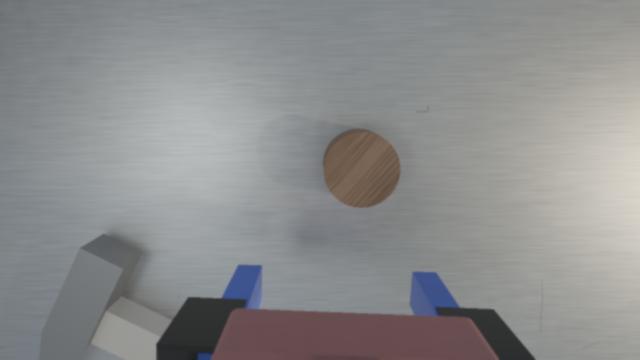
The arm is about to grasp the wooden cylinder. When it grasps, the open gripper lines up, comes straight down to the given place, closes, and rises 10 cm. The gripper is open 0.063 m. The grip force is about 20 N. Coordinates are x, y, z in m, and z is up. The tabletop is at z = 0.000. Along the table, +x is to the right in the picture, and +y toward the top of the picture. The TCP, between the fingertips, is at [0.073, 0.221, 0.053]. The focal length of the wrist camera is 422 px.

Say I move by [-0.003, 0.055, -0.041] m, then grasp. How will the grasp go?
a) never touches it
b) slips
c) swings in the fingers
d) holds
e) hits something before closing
e

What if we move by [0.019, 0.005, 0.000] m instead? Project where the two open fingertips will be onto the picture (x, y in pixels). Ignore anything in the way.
[306, 269] and [455, 275]

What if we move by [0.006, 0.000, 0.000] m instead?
[277, 281] and [425, 287]

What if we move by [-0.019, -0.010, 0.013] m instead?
[210, 318] and [368, 325]

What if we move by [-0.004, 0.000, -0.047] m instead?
[266, 244] and [384, 249]
